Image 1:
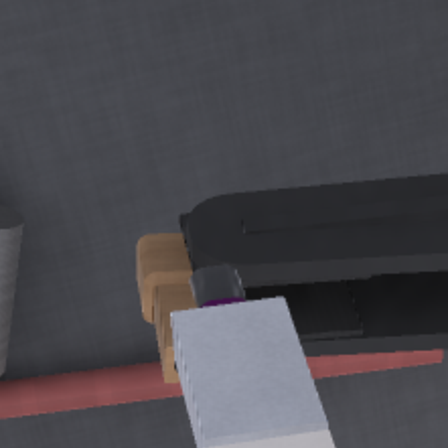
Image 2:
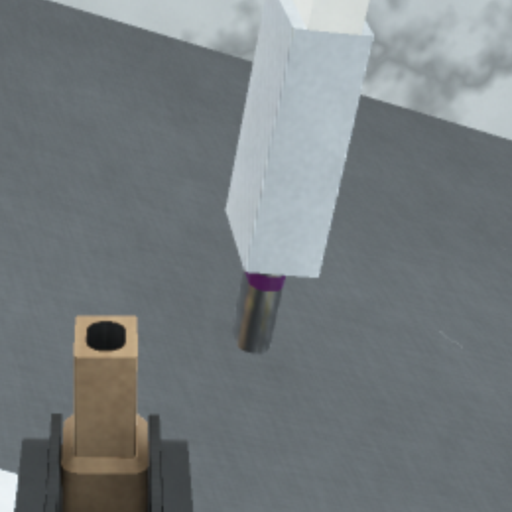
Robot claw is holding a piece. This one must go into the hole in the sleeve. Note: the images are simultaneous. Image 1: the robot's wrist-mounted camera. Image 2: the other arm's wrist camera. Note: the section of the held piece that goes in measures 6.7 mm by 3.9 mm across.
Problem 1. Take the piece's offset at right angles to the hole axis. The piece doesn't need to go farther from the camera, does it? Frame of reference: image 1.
Yes, it does.
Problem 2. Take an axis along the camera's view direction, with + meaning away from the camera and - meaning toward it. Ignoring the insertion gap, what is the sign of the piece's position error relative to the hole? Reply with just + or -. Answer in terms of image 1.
-
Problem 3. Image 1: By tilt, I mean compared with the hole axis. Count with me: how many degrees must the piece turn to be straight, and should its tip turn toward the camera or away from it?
6.7 degrees, toward the camera.
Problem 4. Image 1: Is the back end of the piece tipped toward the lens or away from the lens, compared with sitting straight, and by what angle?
Toward the lens, 6.7°
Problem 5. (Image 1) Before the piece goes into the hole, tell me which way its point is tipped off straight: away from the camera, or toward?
Away
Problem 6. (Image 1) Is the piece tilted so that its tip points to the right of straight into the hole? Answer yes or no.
no
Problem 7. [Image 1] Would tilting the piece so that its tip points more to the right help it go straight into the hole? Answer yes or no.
yes
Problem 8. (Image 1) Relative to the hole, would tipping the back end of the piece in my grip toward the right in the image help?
No
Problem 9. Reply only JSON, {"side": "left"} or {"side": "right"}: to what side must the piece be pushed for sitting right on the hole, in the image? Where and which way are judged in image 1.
{"side": "left"}
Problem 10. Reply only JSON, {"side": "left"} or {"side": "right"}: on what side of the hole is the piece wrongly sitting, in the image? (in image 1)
{"side": "right"}
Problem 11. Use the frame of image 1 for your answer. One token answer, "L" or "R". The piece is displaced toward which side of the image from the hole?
R
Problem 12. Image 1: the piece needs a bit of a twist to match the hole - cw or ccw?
cw
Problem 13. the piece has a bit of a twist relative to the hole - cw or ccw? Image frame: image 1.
ccw
